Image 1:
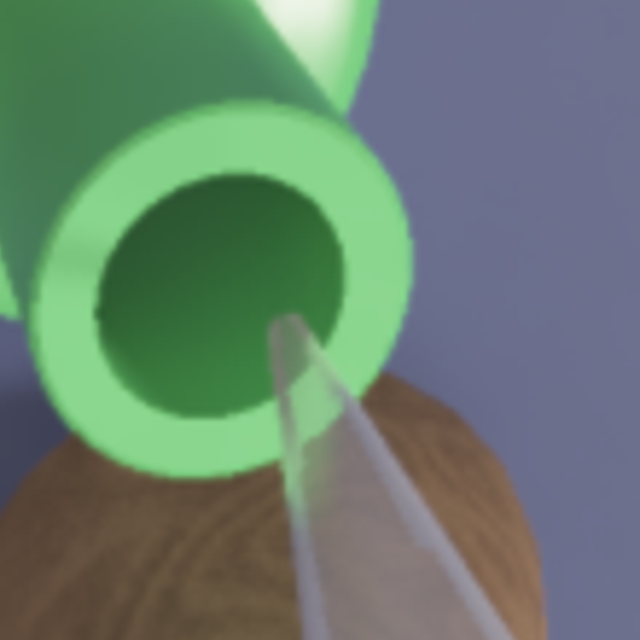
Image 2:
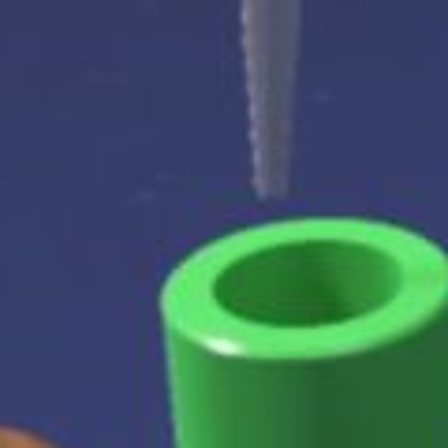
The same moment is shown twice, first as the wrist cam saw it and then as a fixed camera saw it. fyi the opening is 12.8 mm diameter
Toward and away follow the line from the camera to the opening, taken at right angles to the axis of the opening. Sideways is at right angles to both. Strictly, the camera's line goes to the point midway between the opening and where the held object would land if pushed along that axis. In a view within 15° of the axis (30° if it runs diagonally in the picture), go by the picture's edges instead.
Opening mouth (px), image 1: [219, 299]
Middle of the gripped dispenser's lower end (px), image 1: [287, 332]
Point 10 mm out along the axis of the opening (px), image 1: [253, 363]
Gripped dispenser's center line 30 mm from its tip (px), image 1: [371, 567]
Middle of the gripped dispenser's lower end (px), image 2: [271, 192]
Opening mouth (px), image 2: [308, 282]
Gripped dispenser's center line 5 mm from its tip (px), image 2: [271, 118]
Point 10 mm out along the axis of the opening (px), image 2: [298, 139]
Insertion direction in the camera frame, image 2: [0.09, 0.79, 0.61]
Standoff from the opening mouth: 7.0 mm
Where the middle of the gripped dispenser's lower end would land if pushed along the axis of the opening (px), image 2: [279, 291]
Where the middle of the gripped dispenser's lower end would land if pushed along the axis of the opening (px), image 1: [262, 288]
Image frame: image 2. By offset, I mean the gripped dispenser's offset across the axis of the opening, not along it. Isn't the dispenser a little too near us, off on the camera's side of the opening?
Yes
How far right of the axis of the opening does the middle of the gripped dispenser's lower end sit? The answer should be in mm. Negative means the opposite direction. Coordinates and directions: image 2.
-1.9
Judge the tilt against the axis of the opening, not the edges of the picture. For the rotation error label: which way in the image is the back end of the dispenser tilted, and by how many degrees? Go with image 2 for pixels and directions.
Right, 3.9°
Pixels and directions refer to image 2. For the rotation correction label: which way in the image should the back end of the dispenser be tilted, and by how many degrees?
Left, 3.9°
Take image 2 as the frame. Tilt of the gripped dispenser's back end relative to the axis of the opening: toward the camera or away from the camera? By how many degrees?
Away, 0.6 degrees
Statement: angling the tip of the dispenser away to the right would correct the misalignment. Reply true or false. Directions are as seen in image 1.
false
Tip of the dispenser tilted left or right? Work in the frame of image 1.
Right
